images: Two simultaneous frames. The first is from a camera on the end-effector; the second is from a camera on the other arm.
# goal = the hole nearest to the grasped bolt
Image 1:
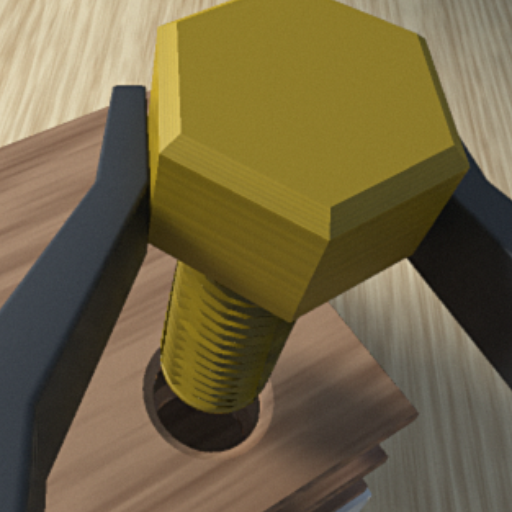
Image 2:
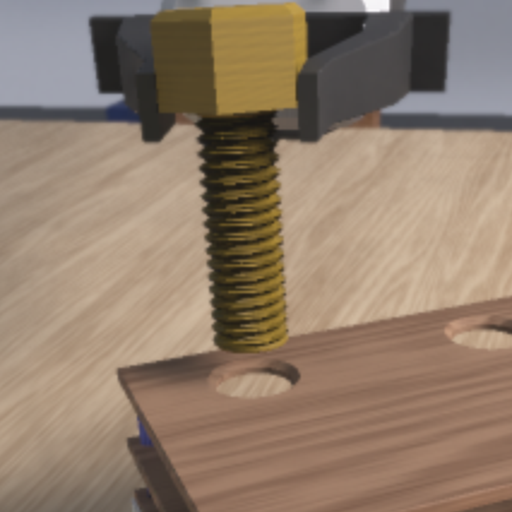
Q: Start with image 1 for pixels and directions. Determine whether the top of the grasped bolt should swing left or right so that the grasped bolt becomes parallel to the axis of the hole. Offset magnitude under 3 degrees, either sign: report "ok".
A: ok
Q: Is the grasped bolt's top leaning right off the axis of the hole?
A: Yes
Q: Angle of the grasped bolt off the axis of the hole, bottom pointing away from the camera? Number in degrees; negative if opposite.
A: 4
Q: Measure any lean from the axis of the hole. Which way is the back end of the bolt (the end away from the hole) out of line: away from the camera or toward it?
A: Toward it
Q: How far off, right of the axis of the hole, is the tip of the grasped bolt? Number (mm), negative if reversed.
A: -0.4
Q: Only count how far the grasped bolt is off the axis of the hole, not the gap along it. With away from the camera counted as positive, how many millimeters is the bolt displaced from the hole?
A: 1.2 mm
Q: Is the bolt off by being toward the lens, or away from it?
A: Away from the lens, 1.2 mm.
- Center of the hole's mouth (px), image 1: (207, 391)
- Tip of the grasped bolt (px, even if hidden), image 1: (213, 358)
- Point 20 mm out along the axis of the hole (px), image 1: (219, 340)
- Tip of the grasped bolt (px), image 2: (250, 341)
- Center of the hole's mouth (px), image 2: (254, 377)
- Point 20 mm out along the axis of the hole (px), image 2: (249, 304)
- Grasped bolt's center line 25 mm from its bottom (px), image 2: (244, 243)
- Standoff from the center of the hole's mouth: 10.5 mm
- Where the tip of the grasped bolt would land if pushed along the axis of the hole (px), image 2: (253, 379)
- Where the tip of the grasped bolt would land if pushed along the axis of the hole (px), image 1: (207, 384)
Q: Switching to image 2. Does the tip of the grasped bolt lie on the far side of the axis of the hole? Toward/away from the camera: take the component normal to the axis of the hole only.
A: No
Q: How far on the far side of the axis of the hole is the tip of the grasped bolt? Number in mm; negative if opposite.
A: -1.2
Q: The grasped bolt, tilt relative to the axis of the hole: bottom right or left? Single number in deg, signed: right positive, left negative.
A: 0
